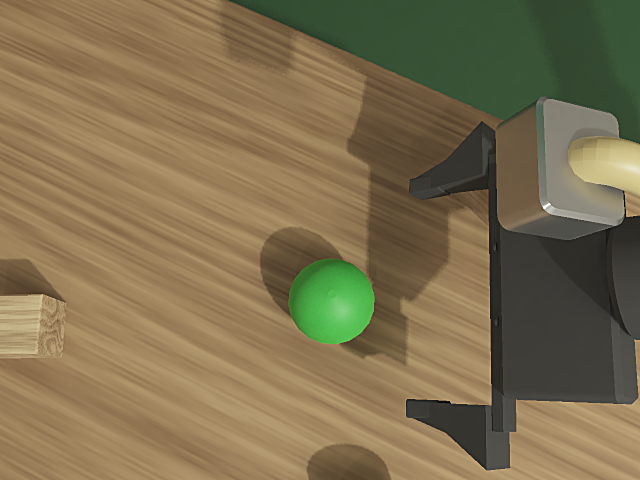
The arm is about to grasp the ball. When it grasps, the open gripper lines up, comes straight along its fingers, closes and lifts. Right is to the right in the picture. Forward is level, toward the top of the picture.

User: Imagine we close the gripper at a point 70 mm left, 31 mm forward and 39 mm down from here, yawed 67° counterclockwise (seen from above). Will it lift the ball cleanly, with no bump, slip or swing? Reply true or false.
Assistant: false
